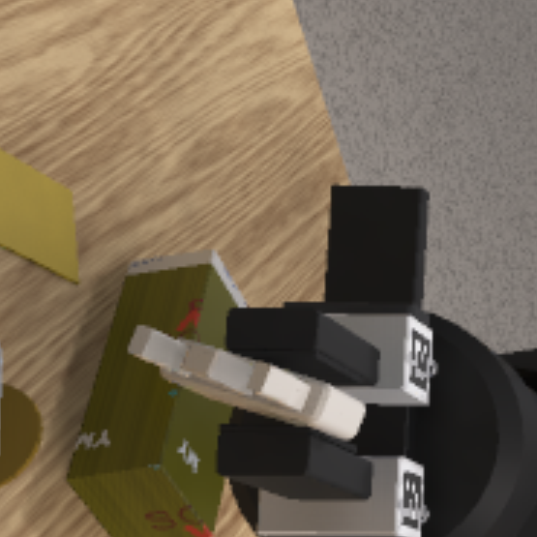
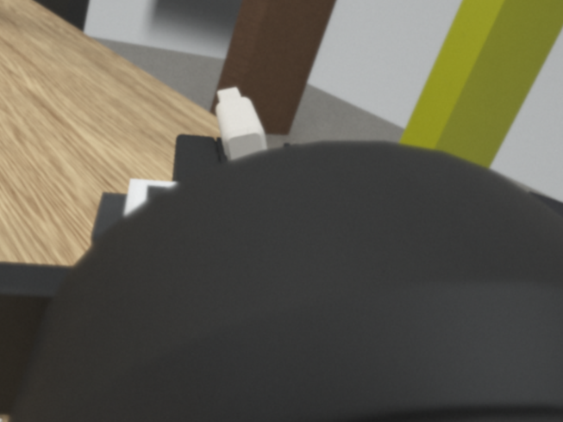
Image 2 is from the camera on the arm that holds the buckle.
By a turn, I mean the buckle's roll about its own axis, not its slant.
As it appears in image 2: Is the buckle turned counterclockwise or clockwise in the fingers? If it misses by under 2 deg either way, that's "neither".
Counterclockwise

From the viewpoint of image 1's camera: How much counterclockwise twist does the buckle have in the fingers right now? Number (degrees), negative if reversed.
-17

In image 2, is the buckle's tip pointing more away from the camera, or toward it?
Away

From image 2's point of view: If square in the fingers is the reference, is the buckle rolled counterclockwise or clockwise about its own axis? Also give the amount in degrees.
Counterclockwise, 17 deg
